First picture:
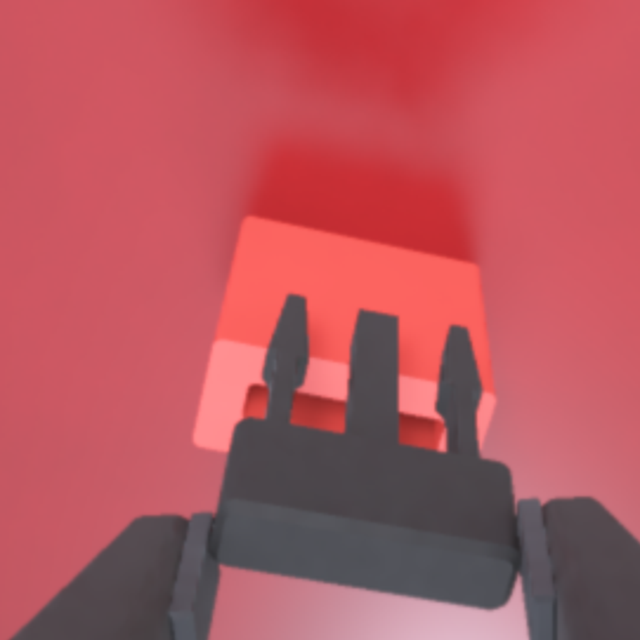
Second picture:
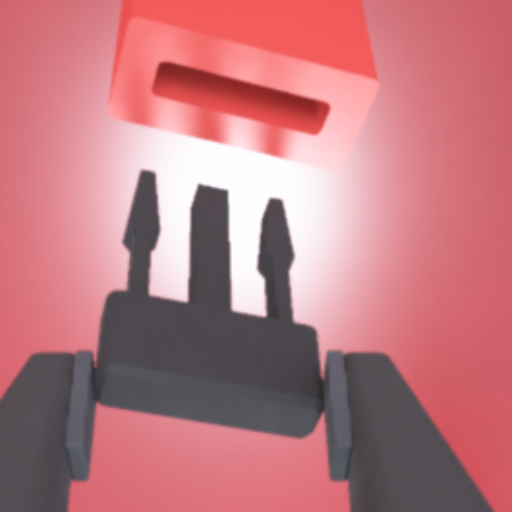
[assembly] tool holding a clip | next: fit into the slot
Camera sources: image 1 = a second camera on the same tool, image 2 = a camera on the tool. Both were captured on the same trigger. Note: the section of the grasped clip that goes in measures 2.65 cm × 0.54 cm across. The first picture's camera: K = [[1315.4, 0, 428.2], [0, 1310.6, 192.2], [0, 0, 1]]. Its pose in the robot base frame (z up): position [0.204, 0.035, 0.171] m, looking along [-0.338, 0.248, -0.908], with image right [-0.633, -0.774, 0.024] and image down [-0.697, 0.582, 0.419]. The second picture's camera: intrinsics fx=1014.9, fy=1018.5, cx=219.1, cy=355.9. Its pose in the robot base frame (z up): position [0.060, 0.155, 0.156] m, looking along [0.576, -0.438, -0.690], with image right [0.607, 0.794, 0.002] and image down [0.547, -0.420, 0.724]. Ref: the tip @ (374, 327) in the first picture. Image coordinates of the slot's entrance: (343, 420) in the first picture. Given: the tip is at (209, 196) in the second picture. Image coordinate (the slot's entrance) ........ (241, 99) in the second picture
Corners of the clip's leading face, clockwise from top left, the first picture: (287, 292), (469, 327), (459, 362), (279, 328)
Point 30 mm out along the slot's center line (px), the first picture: (334, 570)
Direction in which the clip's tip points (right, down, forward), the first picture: [-0.02, -0.42, 0.91]
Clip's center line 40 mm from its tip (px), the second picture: (209, 380)
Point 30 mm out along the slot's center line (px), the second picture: (245, 224)
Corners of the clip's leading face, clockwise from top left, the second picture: (140, 168), (284, 198), (274, 224), (133, 195)
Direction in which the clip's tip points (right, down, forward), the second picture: [-0.01, -0.72, 0.69]
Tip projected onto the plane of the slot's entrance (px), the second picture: (209, 185)
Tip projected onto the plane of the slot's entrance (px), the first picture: (375, 315)
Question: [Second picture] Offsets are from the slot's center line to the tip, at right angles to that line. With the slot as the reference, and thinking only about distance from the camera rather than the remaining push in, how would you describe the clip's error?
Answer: Further from the camera than the target
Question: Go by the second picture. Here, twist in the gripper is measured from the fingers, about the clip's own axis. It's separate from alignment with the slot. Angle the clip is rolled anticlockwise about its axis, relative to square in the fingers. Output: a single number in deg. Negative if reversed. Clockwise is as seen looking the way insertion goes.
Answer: -15
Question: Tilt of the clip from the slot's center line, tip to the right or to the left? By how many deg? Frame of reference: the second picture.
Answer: 0°
